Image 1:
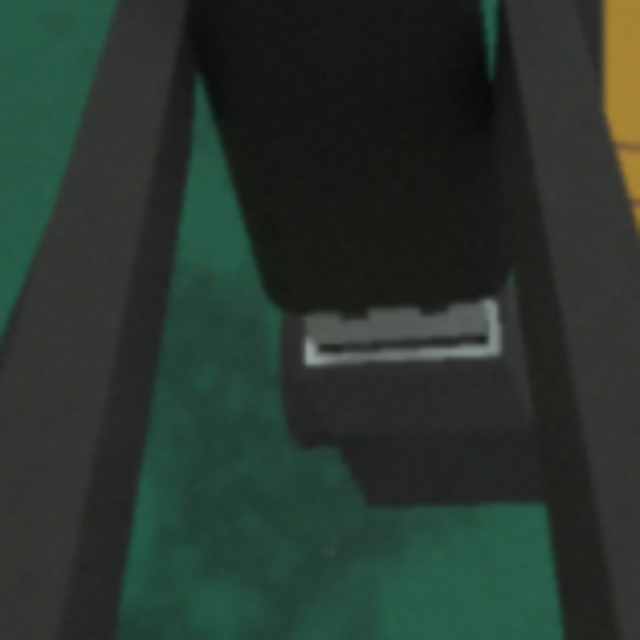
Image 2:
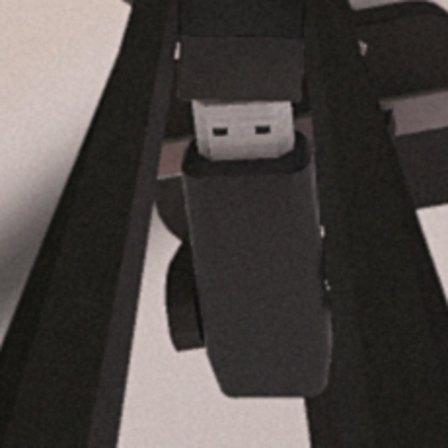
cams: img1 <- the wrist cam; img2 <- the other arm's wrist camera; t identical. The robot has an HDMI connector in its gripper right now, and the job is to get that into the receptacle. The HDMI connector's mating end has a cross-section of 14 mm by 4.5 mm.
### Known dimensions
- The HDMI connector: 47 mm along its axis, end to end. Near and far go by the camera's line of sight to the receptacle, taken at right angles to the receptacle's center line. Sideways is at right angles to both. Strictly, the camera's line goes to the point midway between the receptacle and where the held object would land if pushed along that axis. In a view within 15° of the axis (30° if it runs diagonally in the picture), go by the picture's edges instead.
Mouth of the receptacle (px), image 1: (402, 321)
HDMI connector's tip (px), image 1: (398, 313)
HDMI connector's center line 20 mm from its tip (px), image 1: (369, 172)
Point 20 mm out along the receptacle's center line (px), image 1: (338, 184)
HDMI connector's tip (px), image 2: (239, 94)
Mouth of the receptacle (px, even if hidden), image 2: (239, 86)
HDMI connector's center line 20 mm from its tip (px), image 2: (254, 216)
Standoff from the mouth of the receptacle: 1.2 mm
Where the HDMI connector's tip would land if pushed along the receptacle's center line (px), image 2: (239, 86)
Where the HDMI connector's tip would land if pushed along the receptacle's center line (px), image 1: (402, 321)
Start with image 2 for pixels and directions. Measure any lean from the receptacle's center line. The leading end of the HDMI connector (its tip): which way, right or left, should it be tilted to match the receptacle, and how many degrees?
Right, 7.5°
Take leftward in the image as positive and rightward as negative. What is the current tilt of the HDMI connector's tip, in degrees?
7.5°
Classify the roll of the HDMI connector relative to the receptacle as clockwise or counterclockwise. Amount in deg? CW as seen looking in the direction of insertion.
Counterclockwise, 4.8°
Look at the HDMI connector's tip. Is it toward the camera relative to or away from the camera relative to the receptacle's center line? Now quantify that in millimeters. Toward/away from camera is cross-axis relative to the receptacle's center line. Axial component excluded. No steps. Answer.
Toward, 0.1 mm
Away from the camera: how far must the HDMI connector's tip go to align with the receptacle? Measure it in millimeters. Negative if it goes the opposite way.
0.1
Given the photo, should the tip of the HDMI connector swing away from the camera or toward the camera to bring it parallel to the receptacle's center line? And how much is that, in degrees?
Toward, 0.1°
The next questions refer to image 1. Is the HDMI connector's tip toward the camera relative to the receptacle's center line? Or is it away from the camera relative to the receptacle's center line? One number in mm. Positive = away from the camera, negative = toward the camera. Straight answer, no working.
0.1
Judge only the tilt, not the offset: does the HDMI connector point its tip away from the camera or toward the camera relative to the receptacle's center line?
Away
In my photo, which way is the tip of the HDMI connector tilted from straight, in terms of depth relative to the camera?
Away from the camera
